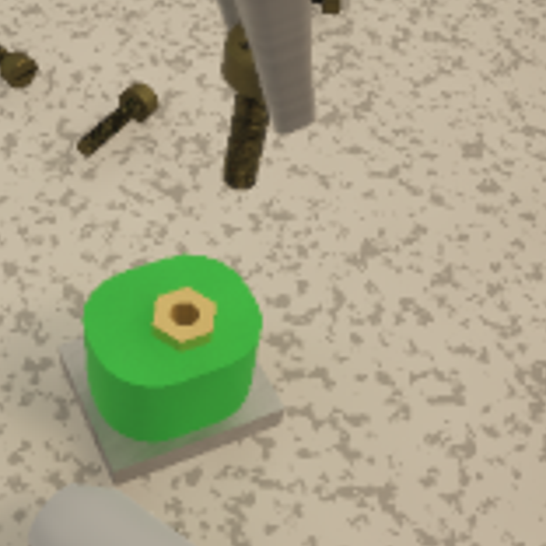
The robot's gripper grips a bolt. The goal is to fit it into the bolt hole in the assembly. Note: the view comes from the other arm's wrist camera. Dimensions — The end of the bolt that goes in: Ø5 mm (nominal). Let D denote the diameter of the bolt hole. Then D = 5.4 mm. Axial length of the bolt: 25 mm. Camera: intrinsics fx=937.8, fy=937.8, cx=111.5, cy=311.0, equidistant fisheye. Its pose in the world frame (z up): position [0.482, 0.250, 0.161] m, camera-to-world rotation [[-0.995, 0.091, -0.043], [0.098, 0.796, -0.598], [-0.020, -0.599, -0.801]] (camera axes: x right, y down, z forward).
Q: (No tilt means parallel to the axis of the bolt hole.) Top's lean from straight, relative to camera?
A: 4.0° toward the camera.

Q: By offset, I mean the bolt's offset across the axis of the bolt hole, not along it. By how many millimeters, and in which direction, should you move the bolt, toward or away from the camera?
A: 6.6 mm away from the camera

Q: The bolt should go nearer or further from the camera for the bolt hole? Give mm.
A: Further, 6.6 mm.

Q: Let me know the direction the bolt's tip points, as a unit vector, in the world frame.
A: [0.03, -0.08, -1.00]

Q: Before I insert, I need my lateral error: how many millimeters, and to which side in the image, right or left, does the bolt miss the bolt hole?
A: 6.4 mm, right

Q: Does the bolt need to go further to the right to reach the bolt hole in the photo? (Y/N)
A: N

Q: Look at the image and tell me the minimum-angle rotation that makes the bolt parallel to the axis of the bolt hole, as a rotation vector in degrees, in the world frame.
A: [5, 2, 0]

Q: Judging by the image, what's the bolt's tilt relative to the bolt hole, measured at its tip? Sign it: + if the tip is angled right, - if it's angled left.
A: -3.0°

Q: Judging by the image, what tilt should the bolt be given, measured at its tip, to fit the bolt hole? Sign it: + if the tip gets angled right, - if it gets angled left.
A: 3.0°

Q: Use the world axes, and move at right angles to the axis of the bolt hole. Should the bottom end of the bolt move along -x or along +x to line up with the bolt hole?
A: +x

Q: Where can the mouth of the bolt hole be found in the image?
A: [184, 313]

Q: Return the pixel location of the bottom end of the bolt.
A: [238, 178]

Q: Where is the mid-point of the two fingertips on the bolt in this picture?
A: [274, 85]

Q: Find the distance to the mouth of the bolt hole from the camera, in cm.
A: 16.5 cm

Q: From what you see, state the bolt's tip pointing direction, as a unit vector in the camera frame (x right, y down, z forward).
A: [-0.02, 0.54, 0.84]

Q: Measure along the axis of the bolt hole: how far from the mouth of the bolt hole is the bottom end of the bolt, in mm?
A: 41.0 mm

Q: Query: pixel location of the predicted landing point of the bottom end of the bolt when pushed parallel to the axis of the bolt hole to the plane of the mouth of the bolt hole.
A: [218, 348]

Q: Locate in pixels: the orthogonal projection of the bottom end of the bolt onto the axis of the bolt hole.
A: [195, 141]
